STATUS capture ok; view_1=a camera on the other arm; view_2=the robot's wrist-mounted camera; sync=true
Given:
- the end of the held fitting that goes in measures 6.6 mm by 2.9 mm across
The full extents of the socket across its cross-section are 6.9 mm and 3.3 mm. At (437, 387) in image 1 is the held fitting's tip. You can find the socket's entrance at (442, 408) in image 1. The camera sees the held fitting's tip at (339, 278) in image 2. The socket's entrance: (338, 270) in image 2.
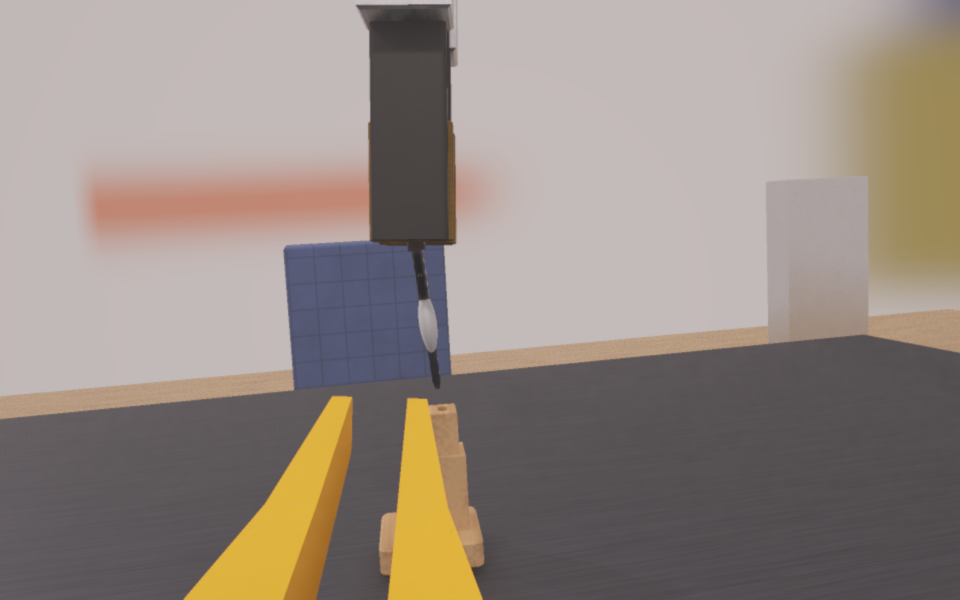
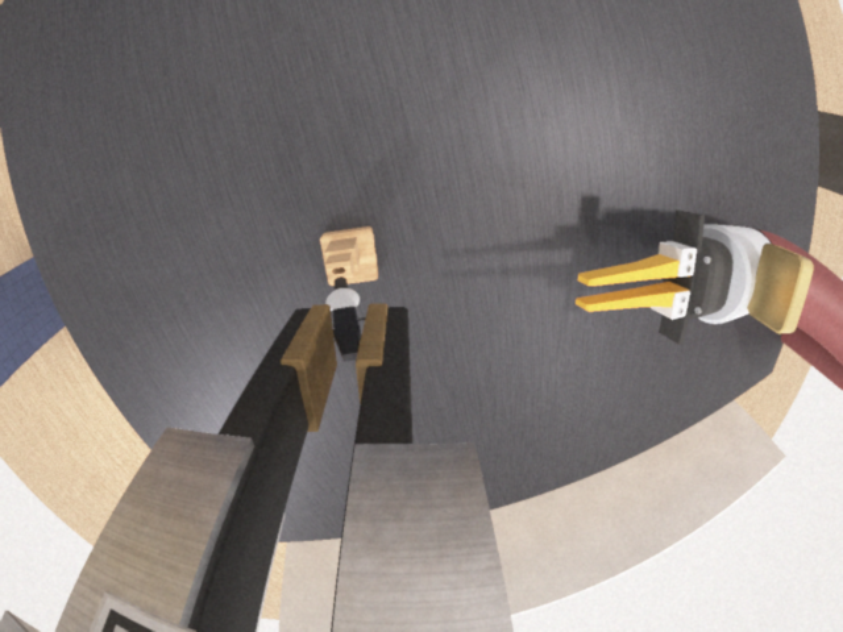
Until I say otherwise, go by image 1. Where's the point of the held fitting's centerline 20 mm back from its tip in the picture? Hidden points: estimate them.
(429, 331)
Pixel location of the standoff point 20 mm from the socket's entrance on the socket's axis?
(439, 351)
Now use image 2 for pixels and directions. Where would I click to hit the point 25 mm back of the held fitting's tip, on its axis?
(343, 302)
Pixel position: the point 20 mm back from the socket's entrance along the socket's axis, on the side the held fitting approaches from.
(334, 285)
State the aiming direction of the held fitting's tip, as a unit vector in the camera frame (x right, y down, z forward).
[-0.24, -0.53, 0.82]
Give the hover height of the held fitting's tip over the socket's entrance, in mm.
7.7
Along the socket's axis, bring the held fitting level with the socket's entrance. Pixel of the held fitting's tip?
(341, 272)
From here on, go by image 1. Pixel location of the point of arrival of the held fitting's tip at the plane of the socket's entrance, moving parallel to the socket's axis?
(438, 409)
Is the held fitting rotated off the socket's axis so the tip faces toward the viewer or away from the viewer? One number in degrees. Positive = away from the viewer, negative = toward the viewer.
+8
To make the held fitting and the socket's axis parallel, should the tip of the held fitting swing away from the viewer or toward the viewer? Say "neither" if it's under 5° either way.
Toward
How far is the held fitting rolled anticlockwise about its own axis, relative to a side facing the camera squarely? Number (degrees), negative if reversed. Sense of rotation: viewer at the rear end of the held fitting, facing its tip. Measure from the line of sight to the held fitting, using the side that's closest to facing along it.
-2
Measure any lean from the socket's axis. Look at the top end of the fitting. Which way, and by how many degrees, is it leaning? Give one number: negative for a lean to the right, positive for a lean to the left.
+5°
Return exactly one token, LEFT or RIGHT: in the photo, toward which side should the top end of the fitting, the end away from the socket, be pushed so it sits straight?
RIGHT
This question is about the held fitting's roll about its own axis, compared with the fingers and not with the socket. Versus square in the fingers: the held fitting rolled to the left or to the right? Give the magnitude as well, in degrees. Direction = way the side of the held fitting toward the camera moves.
3° right
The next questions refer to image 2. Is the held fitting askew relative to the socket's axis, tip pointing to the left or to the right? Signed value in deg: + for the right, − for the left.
-9
